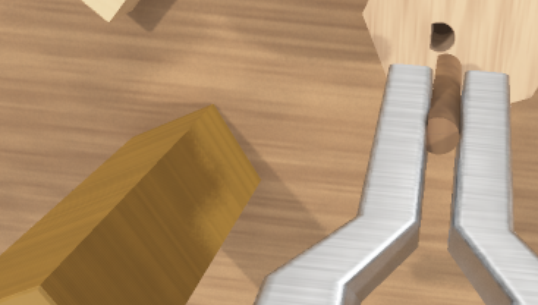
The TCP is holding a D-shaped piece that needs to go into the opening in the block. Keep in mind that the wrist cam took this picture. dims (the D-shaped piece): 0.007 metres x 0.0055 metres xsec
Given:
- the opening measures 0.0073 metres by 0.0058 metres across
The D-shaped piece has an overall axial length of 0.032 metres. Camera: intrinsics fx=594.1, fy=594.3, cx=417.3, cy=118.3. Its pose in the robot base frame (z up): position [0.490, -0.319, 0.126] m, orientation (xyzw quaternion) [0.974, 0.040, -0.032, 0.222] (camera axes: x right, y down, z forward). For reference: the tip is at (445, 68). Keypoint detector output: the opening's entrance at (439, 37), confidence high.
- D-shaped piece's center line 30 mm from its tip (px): (439, 130)
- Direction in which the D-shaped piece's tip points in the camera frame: [0.08, -0.43, 0.90]
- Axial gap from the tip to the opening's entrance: 12.4 mm
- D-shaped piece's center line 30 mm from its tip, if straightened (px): (439, 130)
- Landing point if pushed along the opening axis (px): (447, 50)
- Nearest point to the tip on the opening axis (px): (436, 55)
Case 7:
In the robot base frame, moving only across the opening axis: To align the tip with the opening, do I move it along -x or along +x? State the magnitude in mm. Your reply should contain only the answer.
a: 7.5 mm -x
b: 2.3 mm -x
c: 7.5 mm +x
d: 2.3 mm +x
b
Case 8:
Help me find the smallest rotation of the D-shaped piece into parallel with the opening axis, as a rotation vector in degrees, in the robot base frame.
[0, 0, 0]
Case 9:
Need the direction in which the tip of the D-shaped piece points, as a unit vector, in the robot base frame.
[0.00, 0.00, -1.00]
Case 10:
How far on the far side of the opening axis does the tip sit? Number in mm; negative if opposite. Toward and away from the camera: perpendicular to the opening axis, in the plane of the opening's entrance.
2.8
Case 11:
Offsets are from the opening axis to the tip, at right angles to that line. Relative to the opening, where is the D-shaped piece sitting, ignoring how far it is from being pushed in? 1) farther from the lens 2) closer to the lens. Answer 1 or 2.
1
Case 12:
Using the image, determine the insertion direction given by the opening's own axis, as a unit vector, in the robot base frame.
[0.00, 0.00, -1.00]
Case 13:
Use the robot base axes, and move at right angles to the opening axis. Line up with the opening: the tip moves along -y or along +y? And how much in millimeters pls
+y, 2.9 mm
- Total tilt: 0°
